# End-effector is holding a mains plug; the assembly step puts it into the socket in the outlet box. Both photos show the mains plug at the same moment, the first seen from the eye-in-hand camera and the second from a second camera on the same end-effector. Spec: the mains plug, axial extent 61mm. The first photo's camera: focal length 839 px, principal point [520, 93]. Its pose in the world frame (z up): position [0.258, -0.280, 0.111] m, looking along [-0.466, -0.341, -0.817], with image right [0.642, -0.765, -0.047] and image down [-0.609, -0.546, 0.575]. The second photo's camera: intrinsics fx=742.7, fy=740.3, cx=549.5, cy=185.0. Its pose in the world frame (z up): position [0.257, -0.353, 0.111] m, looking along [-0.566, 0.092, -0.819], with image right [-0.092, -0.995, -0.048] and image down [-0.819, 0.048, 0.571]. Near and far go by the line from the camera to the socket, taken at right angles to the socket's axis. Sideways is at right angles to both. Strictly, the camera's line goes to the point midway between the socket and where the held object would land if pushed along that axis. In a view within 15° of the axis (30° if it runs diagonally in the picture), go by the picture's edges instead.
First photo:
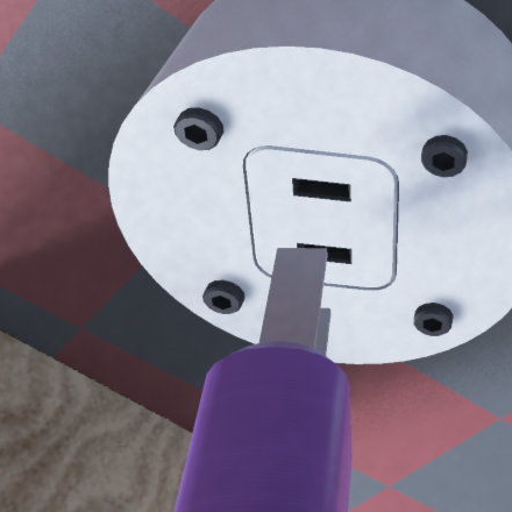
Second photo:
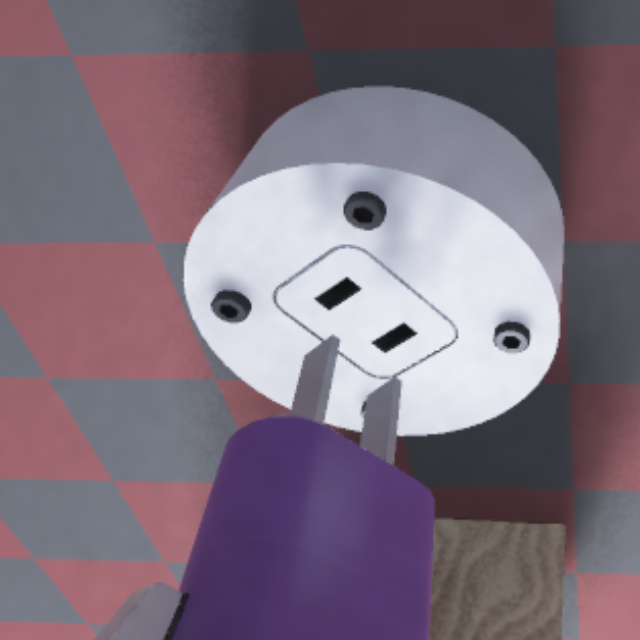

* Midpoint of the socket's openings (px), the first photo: [323, 222]
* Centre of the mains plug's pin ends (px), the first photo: [305, 280]
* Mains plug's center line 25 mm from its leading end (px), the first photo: [277, 461]
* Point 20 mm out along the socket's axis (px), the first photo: [284, 335]
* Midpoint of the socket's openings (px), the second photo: [366, 316]
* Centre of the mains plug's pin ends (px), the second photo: [354, 366]
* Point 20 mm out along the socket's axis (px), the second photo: [331, 415]
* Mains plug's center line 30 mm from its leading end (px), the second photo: [323, 551]
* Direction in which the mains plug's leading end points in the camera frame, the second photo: [-0.09, -0.55, 0.83]
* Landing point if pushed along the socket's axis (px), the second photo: [370, 319]
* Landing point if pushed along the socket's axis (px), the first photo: [323, 227]
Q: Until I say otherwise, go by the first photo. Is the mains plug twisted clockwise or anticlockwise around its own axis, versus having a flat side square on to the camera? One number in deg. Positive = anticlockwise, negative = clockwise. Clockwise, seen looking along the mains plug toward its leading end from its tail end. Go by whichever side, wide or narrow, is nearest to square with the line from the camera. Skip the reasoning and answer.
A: 8
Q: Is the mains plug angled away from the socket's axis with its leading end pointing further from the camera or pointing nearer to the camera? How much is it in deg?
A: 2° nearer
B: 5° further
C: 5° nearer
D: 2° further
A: A
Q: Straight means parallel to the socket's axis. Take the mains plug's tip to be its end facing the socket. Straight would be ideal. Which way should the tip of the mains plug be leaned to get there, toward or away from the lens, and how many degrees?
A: Away from the lens, 2°
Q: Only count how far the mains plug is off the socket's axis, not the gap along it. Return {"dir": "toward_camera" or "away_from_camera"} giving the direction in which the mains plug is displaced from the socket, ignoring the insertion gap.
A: {"dir": "away_from_camera"}
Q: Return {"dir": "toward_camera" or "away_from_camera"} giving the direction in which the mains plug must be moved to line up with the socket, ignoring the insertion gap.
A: {"dir": "toward_camera"}
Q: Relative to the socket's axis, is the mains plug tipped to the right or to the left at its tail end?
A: Right
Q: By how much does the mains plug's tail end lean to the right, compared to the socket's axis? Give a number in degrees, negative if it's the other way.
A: 8
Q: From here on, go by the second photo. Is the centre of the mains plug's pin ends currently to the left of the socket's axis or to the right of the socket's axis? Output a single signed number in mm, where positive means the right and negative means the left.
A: 0.8
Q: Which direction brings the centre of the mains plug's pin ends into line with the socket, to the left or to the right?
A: Left
